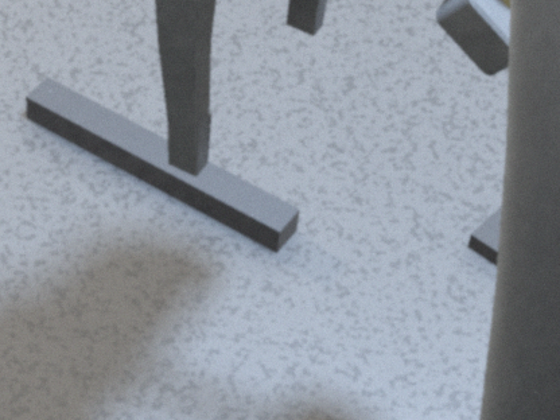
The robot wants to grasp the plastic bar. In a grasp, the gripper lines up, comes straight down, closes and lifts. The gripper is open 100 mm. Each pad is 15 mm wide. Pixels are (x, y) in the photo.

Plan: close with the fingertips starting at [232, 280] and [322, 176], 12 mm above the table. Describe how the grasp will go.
It's held firmly, and lifts cleanly.
